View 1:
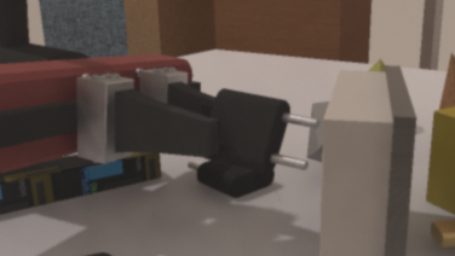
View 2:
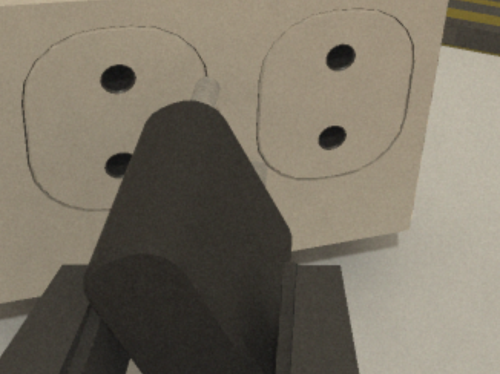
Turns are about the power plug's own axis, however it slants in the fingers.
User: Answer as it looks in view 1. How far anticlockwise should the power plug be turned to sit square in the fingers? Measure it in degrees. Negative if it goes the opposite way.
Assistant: 24.7

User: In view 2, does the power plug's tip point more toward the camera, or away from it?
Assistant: Away
